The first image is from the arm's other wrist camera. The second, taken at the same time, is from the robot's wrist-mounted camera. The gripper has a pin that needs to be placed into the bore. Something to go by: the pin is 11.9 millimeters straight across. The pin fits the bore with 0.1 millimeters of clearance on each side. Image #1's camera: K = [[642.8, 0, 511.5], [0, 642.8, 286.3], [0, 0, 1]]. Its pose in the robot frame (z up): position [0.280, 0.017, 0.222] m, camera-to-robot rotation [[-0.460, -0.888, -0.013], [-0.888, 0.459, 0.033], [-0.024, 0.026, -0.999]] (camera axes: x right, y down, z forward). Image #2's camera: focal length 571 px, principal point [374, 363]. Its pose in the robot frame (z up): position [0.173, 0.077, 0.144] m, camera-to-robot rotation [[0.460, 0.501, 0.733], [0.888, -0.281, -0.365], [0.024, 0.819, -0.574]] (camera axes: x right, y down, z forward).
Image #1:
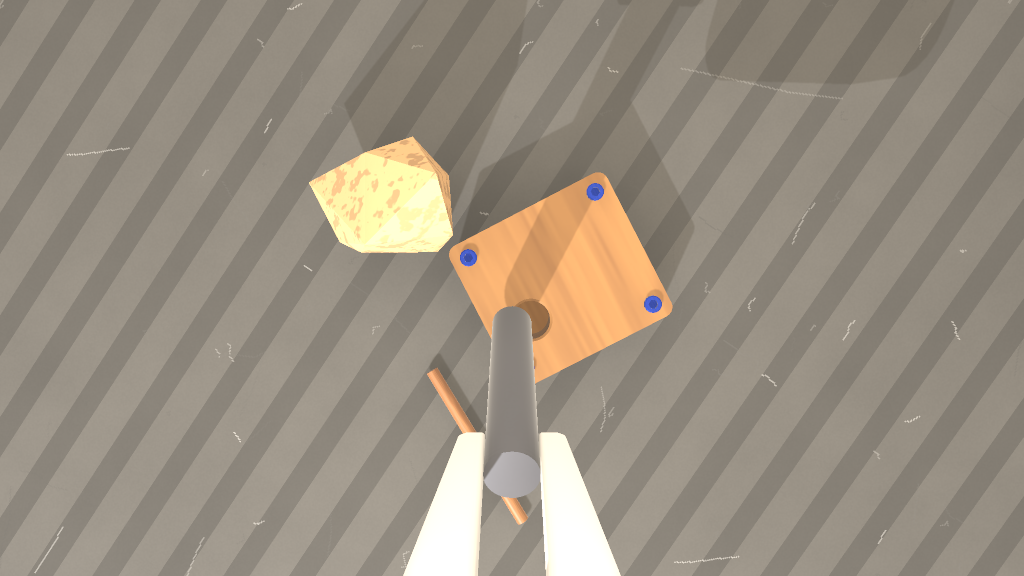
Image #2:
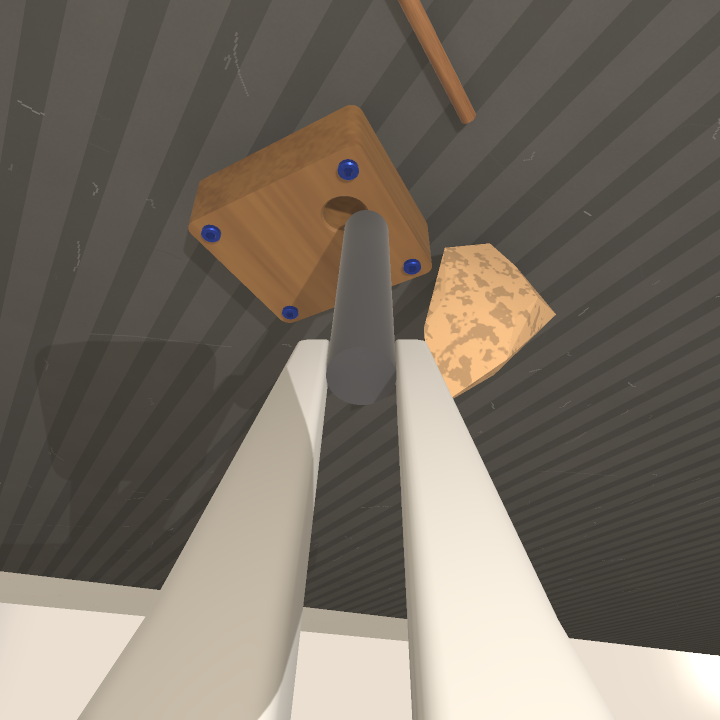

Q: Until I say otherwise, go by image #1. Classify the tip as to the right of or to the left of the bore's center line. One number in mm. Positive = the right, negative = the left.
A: -5.9

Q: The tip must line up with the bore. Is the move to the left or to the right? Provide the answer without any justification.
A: Right

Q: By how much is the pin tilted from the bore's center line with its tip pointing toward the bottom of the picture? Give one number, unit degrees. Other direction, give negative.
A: -22

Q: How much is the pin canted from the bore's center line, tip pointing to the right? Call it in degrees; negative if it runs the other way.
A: -1
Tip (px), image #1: [511, 323]
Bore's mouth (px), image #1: [531, 320]
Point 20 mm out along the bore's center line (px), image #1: [531, 325]
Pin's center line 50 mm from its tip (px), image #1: [511, 419]
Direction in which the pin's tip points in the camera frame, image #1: [0.00, -0.40, 0.92]
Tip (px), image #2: [366, 231]
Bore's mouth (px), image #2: [344, 215]
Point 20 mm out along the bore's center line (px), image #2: [344, 267]
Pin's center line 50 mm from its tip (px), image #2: [363, 321]
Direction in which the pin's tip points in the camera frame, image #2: [0.00, -0.55, 0.84]
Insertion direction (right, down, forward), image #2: [-0.02, -0.82, 0.57]
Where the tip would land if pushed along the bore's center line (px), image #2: [365, 213]
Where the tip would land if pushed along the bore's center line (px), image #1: [512, 321]

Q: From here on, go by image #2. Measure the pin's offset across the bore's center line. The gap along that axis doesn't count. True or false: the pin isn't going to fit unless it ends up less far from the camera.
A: False

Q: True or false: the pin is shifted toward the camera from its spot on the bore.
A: True
